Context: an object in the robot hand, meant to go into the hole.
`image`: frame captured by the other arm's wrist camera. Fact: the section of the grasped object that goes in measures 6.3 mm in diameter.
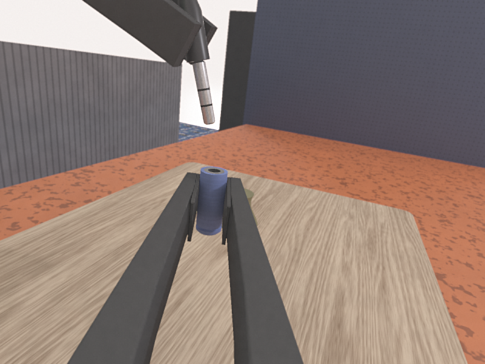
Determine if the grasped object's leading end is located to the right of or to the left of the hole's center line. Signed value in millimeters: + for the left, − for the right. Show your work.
Tip at x=209, y=124, hole at x=214, y=170
Gap along the axis ≈ 23.7 mm
Pushed straight in, it lands at x=205, y=168
Its miss has a component of 8.5 px to the left
Scale that way ≈ 1.91 px/mm
Offset = 8.5 / 1.91 = 4.5 mm
Final answer: 4.5
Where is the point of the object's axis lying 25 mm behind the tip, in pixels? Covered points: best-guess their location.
x=200, y=72
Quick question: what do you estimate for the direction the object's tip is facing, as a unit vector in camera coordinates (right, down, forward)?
[0.15, 0.93, 0.34]
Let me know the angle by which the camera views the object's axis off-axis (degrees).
81
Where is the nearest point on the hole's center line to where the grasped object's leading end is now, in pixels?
x=218, y=125
